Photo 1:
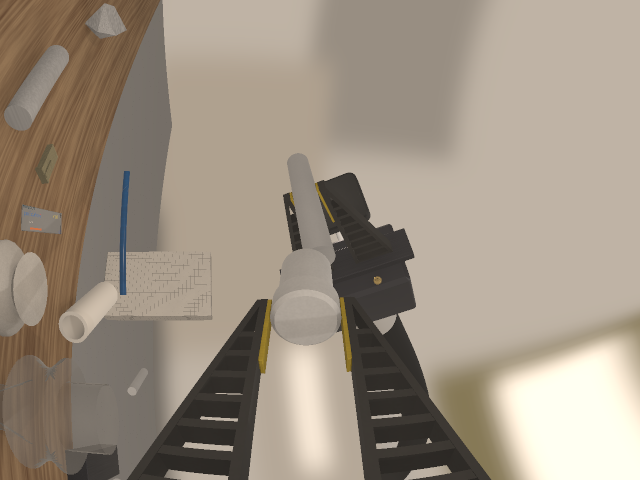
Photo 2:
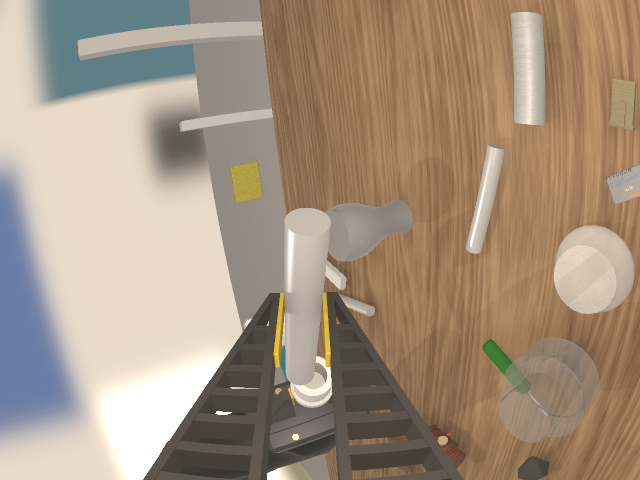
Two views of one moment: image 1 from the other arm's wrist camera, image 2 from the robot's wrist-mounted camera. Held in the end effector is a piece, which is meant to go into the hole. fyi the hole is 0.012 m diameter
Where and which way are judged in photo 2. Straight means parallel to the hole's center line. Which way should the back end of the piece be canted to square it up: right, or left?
It should be canted left.
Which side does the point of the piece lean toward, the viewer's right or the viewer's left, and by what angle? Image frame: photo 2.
The viewer's left, 2°
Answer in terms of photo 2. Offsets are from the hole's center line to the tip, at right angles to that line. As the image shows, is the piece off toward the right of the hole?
No
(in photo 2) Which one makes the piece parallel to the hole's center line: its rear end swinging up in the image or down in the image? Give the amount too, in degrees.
Down, 16 degrees
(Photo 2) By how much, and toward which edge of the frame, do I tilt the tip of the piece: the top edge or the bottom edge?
16° toward the top edge
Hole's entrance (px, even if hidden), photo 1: (306, 270)
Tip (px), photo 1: (320, 257)
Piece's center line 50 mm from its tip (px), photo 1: (303, 188)
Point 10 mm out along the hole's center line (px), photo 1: (306, 257)
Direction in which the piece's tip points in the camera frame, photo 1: [0.16, 0.63, -0.76]
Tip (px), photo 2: (300, 372)
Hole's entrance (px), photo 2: (313, 375)
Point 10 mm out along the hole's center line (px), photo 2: (313, 370)
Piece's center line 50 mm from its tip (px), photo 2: (303, 293)
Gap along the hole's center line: 5.9 mm
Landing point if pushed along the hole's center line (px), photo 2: (300, 375)
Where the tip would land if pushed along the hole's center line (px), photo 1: (320, 265)
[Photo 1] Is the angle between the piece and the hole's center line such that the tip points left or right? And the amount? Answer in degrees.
Right, 8 degrees
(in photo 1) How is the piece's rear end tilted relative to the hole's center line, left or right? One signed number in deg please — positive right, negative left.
-8
